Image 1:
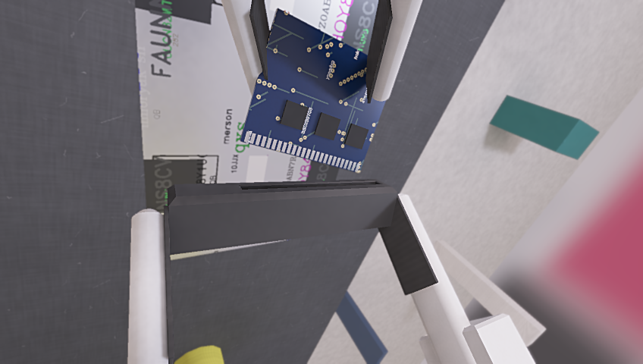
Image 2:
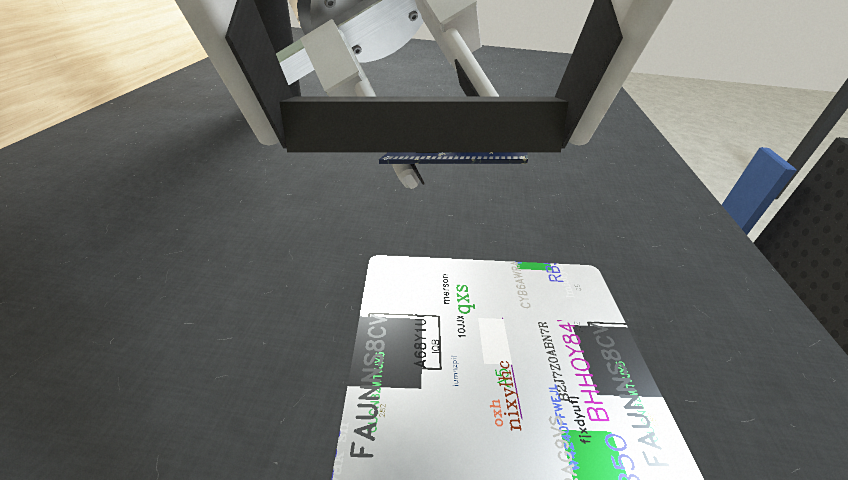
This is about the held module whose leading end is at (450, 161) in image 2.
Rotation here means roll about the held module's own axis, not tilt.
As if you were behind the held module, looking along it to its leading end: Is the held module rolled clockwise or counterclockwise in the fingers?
counterclockwise
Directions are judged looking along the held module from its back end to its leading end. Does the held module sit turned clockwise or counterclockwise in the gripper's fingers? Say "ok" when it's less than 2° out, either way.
counterclockwise
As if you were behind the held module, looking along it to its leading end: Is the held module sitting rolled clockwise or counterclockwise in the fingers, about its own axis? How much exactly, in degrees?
counterclockwise, 26°
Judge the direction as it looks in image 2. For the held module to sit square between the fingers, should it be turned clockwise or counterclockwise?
counterclockwise
